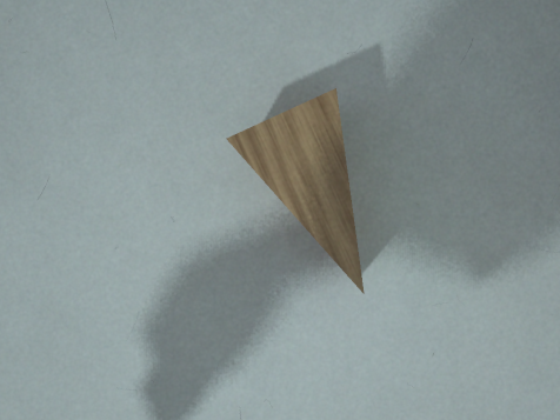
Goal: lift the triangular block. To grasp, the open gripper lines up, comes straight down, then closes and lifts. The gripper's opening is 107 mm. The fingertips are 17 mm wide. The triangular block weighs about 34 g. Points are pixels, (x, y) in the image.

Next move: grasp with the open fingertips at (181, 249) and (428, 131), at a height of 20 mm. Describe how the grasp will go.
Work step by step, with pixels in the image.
Way in: clear.
The fingers overlap it by 17 mm from their tips.
Width at the pads: 31 mm
Once gripped, the pads press on it about 15° from head-on.
Weight: about 34 g
Center of mass: (312, 175), 4 mm horizontally from the middle of where it's gripped
The pads can hold that.
Answer: It's held firmly, and lifts cleanly.
